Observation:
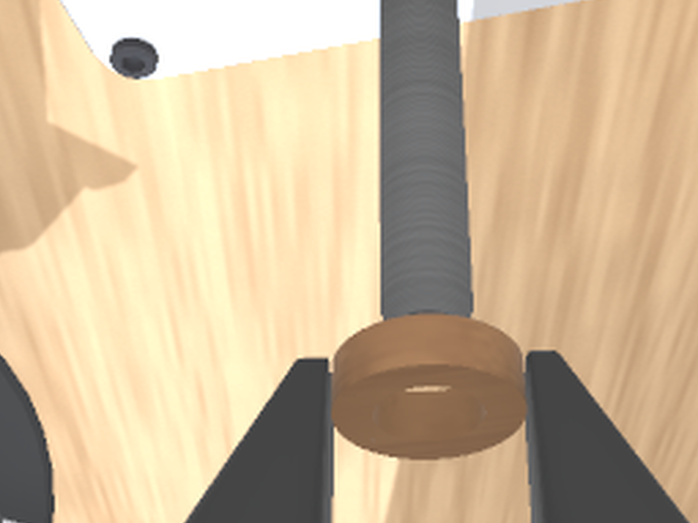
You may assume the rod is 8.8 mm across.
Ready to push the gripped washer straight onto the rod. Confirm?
Yes. It's lined up and straight, so guide it straight on.

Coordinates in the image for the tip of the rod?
x=427, y=325

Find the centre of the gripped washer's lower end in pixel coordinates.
x=428, y=364

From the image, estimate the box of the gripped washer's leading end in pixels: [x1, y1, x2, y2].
[332, 312, 523, 410]

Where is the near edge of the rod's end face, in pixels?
x=426, y=309

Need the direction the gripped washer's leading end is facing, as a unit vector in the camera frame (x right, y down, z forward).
[-0.04, -0.82, 0.56]

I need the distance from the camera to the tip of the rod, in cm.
13.0 cm

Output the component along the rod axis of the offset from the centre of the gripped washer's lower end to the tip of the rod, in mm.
4.4

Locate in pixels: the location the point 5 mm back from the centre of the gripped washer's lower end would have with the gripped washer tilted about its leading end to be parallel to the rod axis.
x=429, y=411

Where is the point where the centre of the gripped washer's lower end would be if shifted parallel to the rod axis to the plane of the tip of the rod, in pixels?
x=426, y=323
